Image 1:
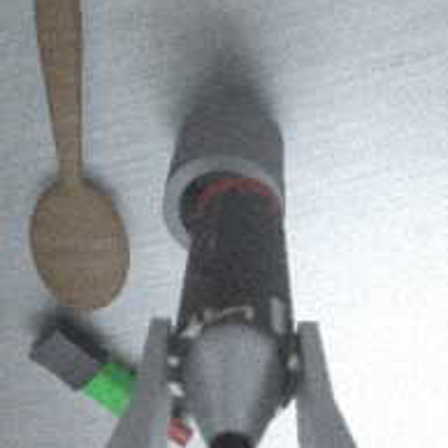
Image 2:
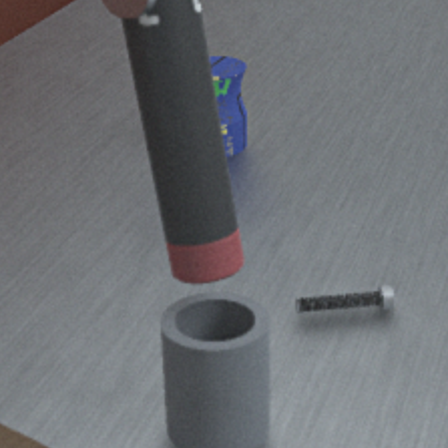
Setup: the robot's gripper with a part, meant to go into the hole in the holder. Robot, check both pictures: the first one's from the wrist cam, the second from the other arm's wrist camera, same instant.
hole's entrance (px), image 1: (223, 210)
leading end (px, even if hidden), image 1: (239, 216)
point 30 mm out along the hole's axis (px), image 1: (216, 279)
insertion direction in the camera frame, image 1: [-0.05, -0.28, 0.96]
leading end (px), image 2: (208, 270)
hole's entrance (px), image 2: (214, 319)
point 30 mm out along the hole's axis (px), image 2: (211, 215)
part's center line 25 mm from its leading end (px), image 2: (191, 178)
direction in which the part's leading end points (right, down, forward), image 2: [0.19, 0.91, 0.36]
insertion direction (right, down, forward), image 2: [0.05, 0.87, 0.50]
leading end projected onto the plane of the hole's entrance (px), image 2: (209, 307)
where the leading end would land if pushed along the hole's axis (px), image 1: (241, 193)

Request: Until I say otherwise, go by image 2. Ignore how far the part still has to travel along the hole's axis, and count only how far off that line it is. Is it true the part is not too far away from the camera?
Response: No

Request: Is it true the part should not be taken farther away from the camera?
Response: Yes

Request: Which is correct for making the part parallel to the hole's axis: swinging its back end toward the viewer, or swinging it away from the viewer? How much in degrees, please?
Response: toward, 8°

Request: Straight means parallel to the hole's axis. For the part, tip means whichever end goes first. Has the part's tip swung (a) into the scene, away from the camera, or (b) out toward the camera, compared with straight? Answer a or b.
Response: b

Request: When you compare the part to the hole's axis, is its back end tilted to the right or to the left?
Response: left

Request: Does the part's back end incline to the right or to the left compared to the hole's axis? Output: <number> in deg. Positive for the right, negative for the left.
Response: -8

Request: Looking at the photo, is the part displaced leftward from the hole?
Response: Yes

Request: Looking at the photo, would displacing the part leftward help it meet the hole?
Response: No
